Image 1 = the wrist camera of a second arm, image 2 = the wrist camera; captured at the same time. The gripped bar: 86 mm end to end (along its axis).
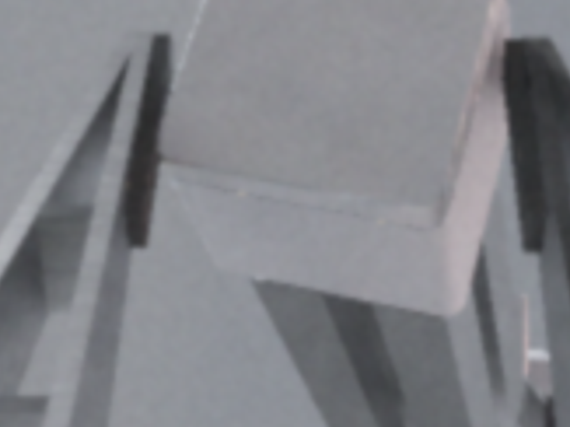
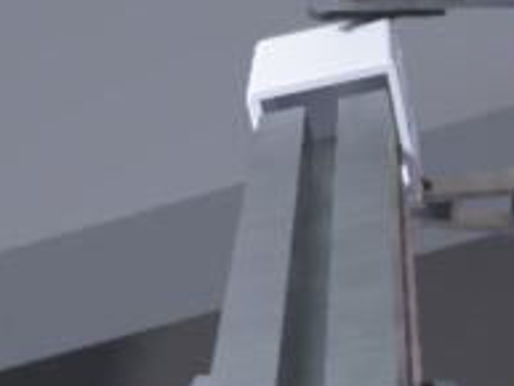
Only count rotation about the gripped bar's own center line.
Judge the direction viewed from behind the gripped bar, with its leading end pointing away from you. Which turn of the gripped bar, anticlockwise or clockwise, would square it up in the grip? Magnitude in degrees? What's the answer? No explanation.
Clockwise, 14°

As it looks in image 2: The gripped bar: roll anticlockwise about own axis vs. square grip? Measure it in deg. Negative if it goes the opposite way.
14
